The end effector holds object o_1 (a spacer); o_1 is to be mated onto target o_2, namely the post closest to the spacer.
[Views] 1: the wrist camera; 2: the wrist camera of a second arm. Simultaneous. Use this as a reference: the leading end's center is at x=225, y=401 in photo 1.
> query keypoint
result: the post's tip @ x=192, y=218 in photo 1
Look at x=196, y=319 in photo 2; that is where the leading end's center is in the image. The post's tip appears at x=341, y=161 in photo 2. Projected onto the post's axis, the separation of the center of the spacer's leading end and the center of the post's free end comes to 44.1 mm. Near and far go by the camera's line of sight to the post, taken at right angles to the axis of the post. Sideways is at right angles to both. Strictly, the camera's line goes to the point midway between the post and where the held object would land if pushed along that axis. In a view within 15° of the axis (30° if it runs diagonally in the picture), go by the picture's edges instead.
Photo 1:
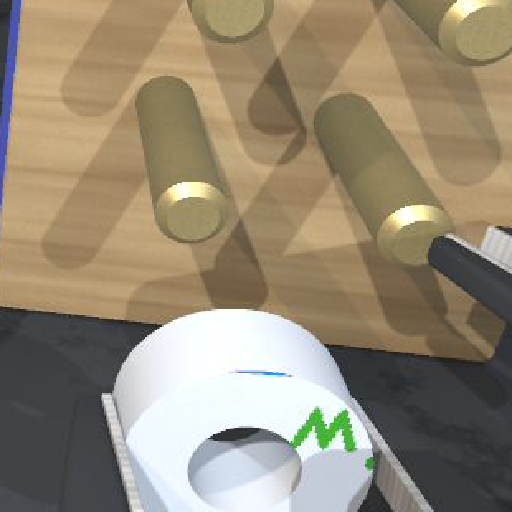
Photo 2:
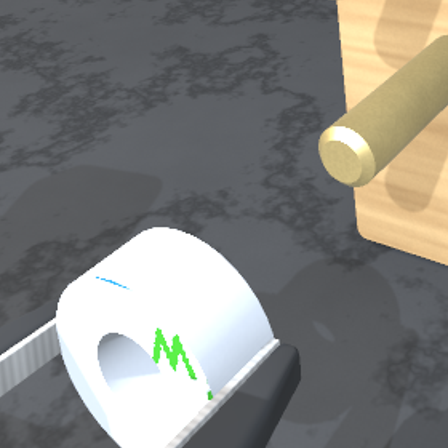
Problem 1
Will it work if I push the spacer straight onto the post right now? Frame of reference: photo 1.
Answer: No. Move the spacer 1.4 mm to the right and 4.3 mm toward the viewer. Then push it straight on.
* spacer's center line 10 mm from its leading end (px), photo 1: x=238, y=450
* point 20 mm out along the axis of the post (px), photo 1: x=207, y=281
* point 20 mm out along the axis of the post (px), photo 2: x=281, y=215
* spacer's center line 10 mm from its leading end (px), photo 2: x=151, y=360
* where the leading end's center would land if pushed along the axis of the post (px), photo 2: x=343, y=181
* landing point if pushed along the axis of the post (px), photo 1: x=189, y=239

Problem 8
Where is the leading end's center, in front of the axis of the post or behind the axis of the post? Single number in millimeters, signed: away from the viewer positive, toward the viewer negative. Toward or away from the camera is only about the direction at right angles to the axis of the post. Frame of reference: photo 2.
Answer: 3.1

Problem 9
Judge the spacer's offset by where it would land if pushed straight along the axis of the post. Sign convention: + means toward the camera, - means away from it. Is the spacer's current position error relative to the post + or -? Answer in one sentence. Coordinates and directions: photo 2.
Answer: The error is -.
